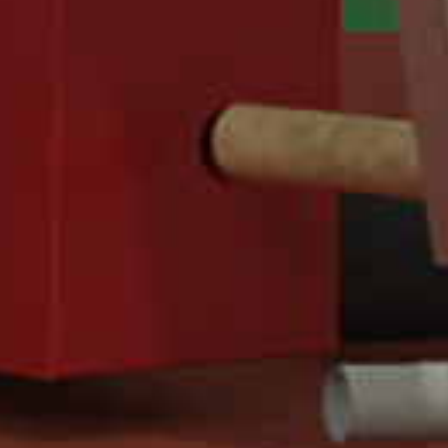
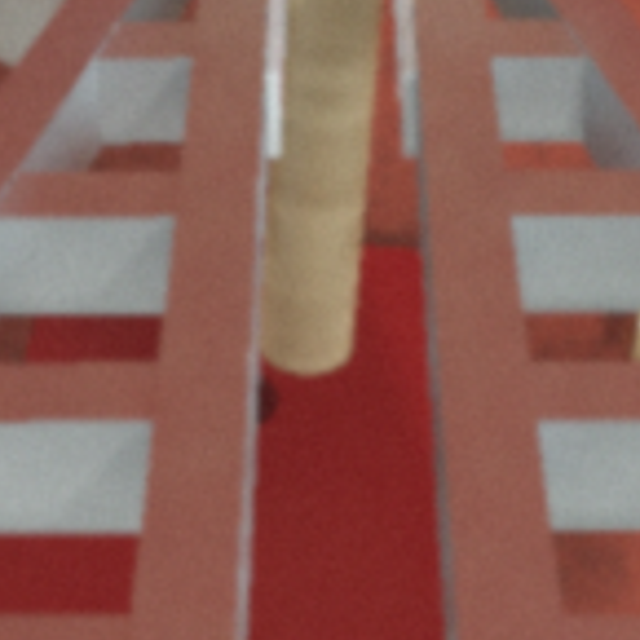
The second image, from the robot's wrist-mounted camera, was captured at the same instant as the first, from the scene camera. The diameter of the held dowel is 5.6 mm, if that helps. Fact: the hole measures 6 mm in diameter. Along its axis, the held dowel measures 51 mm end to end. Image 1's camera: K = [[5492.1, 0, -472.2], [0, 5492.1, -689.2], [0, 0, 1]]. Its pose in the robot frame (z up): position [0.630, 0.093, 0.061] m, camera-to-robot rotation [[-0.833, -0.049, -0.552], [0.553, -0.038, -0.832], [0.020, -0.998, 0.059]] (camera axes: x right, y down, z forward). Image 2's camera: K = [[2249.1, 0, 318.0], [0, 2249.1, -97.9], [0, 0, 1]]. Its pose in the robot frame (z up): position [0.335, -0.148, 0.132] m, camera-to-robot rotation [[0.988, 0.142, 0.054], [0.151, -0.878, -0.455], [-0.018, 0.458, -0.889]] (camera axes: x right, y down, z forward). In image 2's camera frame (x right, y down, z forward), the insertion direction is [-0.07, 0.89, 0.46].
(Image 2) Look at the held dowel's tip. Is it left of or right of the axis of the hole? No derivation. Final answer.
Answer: Right
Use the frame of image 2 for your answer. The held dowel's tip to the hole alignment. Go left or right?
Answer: Left
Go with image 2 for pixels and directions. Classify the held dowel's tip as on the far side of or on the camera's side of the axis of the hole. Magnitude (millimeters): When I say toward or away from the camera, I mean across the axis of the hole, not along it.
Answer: 1 mm to the camera's side
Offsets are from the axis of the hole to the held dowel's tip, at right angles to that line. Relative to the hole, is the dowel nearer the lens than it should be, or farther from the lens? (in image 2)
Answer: Nearer
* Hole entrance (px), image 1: (226, 145)
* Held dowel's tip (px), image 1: (238, 140)
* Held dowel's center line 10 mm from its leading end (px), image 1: (333, 151)
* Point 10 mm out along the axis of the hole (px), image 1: (319, 156)
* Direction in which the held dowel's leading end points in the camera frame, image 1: [-0.62, 0.03, 0.78]
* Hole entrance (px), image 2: (231, 397)
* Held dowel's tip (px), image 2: (304, 342)
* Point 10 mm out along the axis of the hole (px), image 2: (239, 266)
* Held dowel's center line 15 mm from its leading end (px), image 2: (321, 133)
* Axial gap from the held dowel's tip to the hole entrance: 5 mm
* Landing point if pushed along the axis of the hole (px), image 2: (298, 413)
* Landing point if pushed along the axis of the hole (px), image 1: (189, 134)
